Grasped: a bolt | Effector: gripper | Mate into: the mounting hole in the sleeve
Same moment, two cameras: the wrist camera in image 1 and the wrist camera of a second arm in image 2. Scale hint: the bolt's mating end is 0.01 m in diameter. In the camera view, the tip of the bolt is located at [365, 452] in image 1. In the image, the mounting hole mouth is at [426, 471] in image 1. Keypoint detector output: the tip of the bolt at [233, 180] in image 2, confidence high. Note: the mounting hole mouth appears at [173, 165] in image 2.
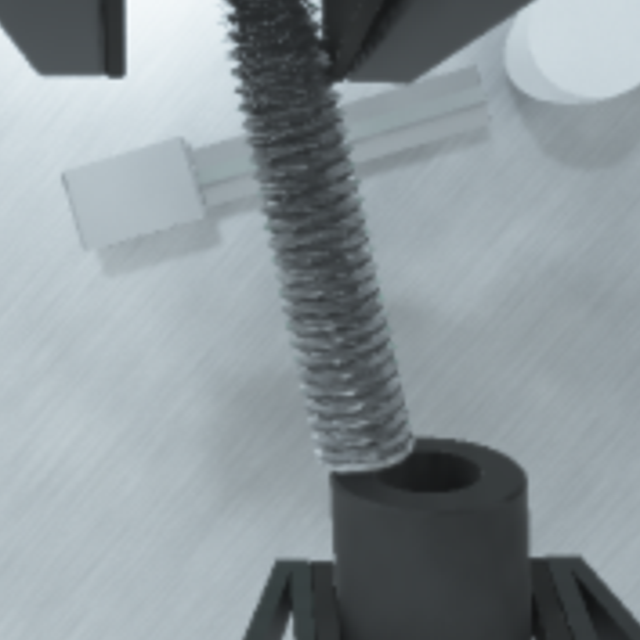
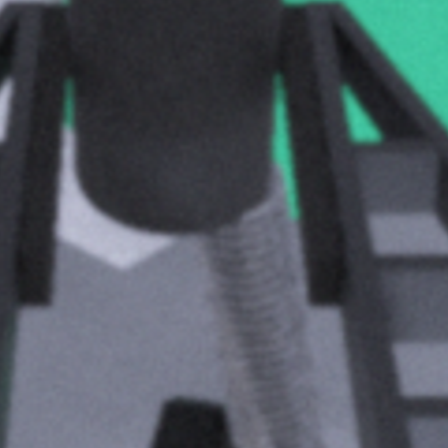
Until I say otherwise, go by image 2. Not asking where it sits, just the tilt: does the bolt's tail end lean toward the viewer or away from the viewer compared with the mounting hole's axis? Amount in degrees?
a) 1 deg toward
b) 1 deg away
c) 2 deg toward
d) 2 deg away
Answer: c

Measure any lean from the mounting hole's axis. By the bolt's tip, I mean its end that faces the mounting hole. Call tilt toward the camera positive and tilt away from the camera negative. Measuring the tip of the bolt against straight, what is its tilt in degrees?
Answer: -2°

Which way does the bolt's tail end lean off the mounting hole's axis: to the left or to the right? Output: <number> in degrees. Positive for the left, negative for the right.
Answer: -9

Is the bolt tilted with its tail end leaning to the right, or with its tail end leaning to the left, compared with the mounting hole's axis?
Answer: right

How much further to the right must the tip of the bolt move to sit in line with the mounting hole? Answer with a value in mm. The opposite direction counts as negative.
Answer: -6

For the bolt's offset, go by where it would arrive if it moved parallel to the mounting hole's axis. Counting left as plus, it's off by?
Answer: -6 mm
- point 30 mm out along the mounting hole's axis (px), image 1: [414, 171]
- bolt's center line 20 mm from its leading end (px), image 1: [323, 261]
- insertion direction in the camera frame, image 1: [0.08, 0.98, 0.16]
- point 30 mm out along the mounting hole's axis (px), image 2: [170, 369]
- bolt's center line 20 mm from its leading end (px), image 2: [258, 322]
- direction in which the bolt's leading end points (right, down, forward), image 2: [-0.15, -0.78, -0.60]
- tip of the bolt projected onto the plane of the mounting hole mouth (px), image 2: [234, 164]
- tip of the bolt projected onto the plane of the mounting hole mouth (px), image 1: [366, 472]

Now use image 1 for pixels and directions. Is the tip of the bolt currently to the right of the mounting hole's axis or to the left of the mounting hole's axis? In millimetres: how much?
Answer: 6 mm left
